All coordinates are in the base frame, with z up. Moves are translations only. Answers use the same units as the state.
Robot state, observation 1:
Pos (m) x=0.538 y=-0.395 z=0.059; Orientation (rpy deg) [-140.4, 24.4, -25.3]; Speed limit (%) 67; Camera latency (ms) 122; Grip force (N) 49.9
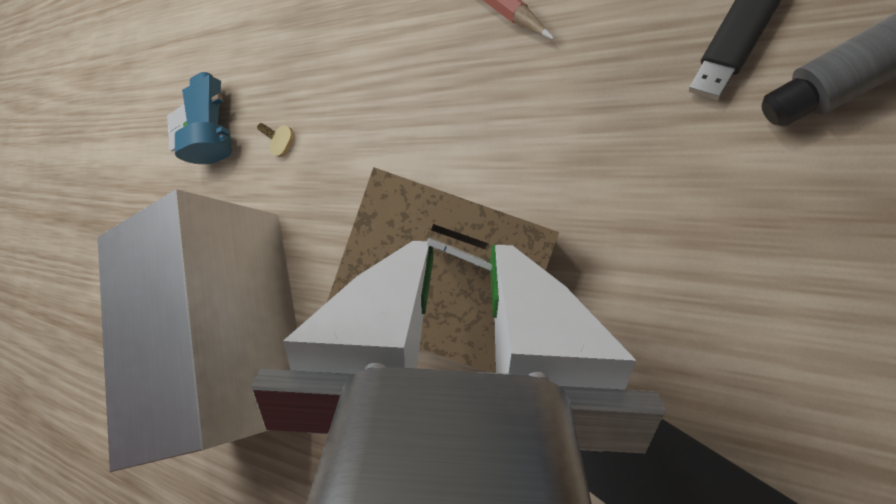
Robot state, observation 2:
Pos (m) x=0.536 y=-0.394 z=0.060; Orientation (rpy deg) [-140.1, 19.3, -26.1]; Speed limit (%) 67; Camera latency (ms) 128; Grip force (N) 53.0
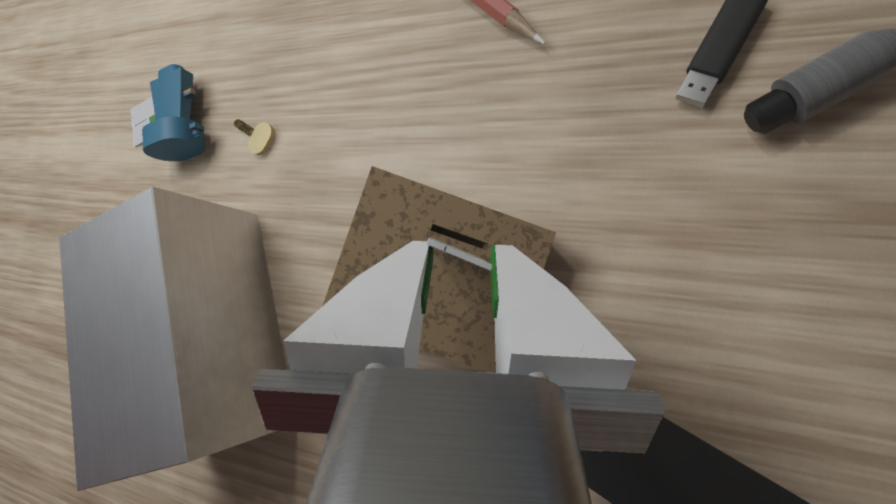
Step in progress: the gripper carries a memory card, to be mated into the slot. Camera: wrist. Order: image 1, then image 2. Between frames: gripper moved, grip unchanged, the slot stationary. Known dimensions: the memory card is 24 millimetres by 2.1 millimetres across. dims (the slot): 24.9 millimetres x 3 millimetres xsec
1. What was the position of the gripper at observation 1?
x=0.538 y=-0.395 z=0.059

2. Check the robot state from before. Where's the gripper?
x=0.536 y=-0.394 z=0.060

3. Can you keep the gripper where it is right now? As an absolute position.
x=0.536 y=-0.394 z=0.060
